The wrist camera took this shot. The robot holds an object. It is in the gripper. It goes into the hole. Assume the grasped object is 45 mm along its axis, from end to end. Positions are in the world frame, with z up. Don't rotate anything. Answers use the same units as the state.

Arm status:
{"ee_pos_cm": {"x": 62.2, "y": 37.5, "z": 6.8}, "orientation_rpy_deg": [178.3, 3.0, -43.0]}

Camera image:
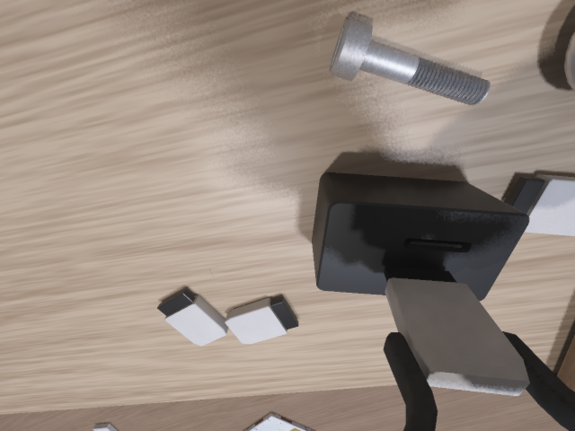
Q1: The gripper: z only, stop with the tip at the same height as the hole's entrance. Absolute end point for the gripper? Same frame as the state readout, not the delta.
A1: {"x": 62.2, "y": 37.5, "z": 6.7}
